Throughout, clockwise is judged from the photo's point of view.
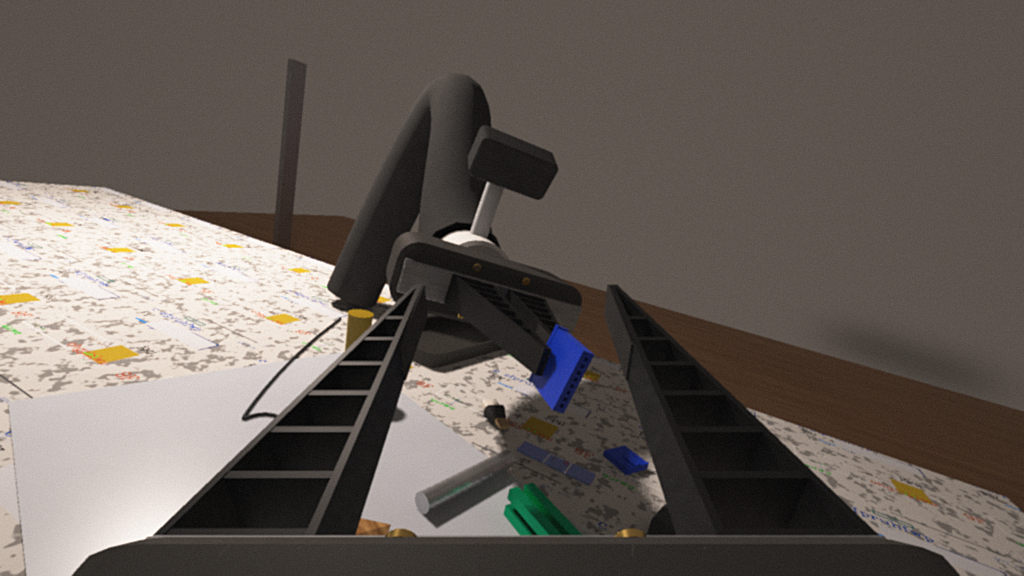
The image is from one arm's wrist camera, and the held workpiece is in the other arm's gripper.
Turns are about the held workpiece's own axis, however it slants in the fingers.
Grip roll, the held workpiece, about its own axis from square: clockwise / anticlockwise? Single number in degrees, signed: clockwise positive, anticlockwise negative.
7.6
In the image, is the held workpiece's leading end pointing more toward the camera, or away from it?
Toward
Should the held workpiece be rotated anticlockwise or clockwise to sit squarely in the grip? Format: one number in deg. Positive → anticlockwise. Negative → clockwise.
7.6
